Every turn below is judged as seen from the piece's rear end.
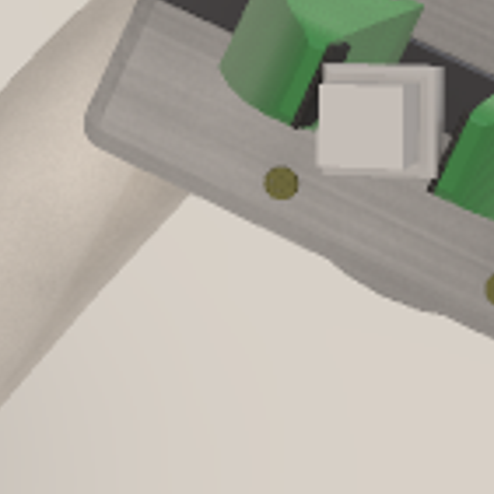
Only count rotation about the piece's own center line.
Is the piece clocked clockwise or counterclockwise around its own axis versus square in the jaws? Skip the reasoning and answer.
clockwise
